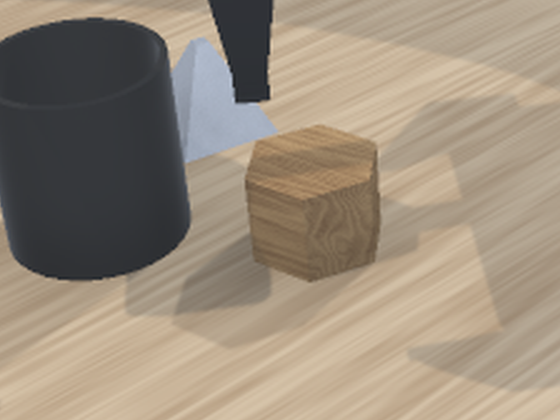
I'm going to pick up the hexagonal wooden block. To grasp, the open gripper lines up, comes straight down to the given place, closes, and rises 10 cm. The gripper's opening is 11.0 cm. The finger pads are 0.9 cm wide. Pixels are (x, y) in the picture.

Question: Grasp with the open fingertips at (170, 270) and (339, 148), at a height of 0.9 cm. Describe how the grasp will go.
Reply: It slips out as the fingers close.
